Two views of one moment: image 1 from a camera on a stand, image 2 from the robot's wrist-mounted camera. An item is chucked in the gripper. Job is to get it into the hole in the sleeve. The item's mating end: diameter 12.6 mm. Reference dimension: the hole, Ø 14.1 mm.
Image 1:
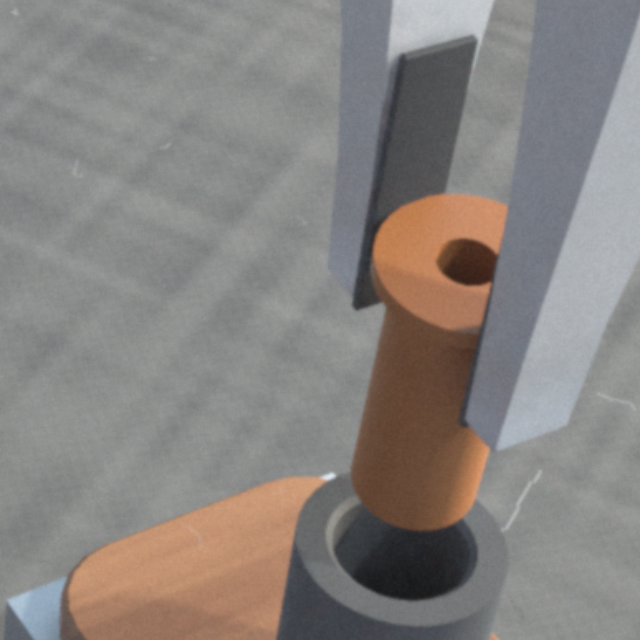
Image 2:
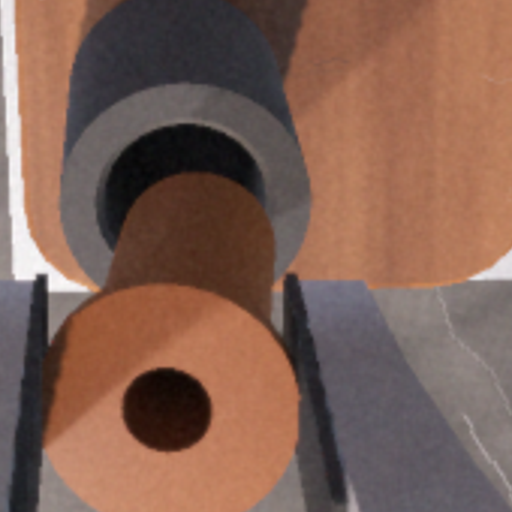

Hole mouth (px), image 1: (401,543)
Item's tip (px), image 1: (413,478)
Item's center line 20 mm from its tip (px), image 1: (446,349)
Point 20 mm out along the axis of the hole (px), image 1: (432,401)
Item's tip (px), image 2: (197,246)
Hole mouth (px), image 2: (185,203)
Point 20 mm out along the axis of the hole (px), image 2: (194,302)
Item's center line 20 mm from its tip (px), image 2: (180,338)
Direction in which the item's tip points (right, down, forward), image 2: [0.10, -0.22, 0.97]
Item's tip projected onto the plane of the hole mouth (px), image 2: (193,207)
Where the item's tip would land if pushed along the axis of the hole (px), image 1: (400,537)
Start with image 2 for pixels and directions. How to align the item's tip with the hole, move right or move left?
Left
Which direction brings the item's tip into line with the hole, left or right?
Left
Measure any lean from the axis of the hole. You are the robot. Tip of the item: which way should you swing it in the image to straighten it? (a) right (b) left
b
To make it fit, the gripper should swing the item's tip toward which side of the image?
Left
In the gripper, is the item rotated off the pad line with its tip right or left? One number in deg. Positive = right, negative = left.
6
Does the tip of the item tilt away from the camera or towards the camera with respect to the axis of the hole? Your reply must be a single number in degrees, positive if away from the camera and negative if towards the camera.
5
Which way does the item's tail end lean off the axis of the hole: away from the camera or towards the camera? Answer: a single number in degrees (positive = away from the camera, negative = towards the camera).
-5
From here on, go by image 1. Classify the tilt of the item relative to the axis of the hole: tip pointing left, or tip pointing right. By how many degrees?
1 degree left
